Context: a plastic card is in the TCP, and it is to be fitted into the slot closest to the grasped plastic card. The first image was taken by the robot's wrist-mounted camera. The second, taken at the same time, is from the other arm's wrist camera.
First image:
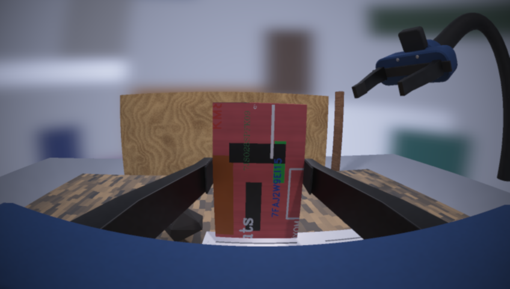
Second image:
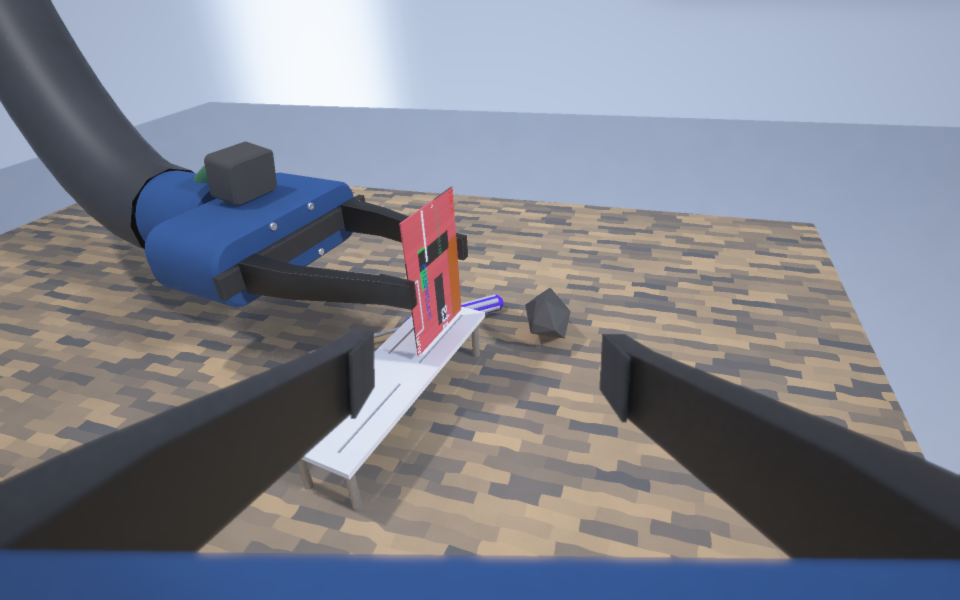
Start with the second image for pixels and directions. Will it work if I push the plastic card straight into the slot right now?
Yes. It's lined up and straight, so push it straight in.
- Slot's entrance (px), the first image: (256,243)
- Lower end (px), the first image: (256,238)
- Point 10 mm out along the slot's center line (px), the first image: (256,230)
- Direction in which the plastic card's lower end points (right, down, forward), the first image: [-0.02, 0.99, 0.16]
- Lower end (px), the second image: (440,331)
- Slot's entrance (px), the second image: (441,337)
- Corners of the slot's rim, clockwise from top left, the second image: (460,314), (462,315), (420,362), (417,362)
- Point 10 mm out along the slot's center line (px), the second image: (440,324)
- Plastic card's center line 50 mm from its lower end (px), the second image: (433,262)
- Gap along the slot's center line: 4.3 mm
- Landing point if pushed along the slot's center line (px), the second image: (441,337)
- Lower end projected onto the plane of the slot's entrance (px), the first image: (256,243)
